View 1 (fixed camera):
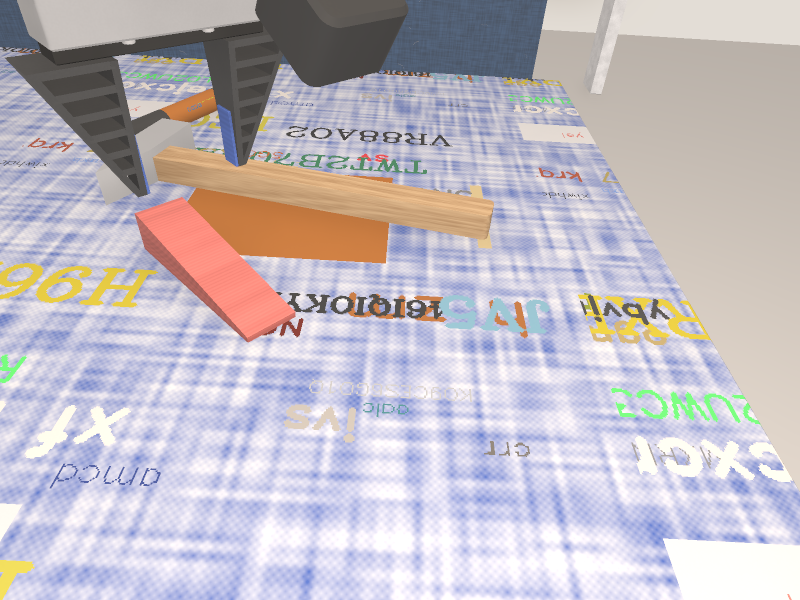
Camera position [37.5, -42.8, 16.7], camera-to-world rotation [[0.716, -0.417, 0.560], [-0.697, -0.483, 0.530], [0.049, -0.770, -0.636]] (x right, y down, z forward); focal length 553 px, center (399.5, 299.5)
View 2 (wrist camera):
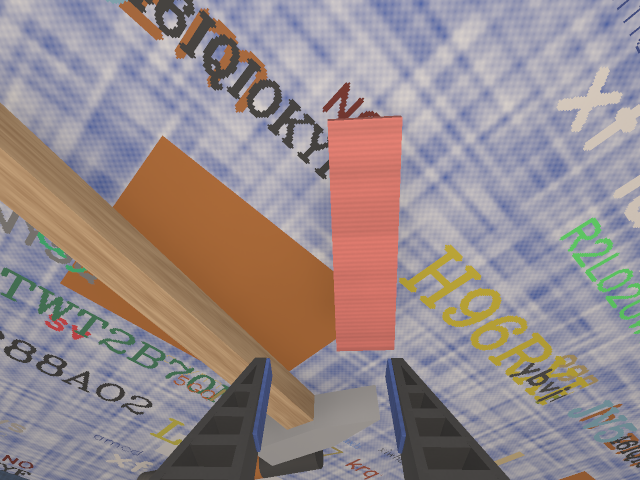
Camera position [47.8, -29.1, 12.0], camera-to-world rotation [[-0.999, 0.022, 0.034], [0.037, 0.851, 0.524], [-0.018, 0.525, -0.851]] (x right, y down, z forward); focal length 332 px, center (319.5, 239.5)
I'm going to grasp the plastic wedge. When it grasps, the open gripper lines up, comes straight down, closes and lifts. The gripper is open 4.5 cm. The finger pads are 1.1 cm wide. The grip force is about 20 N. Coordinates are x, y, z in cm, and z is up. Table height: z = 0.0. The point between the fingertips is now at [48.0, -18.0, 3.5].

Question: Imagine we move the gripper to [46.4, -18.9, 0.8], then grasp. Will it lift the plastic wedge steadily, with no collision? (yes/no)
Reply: yes

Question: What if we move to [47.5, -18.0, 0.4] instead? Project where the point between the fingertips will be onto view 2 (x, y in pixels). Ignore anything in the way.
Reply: [339, 311]

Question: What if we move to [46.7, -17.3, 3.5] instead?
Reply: [360, 376]

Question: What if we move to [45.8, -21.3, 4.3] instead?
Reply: [395, 318]

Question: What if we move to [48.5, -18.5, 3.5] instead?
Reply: [315, 357]
